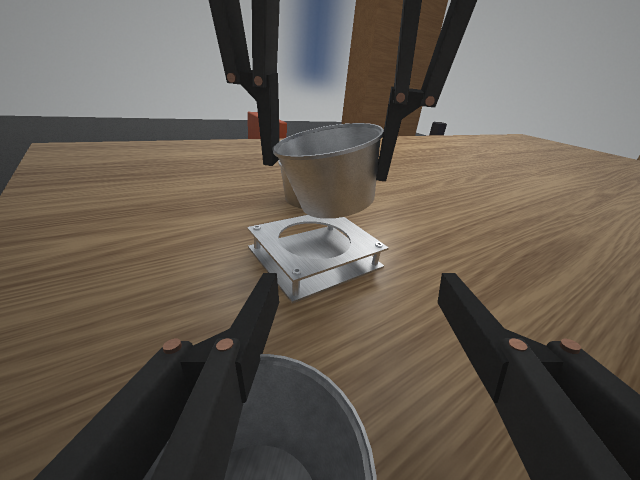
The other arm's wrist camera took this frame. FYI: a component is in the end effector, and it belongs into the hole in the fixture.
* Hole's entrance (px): (315, 238)
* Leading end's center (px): (338, 200)
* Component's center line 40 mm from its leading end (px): (328, 142)
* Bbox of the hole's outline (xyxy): [278, 221, 350, 258]
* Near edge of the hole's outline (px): (311, 258)
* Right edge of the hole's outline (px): (350, 242)
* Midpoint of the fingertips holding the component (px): (325, 168)
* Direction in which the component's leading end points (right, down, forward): [0.15, 0.84, 0.53]
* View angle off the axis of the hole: 59°
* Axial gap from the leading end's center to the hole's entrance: 36 mm

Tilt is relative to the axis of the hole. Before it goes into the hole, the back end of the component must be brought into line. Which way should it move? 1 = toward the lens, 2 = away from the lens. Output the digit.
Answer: 2

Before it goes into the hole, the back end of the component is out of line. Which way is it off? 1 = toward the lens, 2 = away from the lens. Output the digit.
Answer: 1

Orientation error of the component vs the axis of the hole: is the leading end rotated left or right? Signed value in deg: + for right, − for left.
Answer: 16

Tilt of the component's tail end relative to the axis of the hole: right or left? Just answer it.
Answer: Left

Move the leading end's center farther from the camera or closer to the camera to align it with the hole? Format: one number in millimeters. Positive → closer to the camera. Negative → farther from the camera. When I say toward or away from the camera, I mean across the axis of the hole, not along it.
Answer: -5

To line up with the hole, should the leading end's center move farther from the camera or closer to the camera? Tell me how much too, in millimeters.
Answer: Farther, 5 mm

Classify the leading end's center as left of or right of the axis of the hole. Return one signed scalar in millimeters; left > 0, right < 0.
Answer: -14

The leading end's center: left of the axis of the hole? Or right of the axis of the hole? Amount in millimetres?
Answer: Right, 14 mm
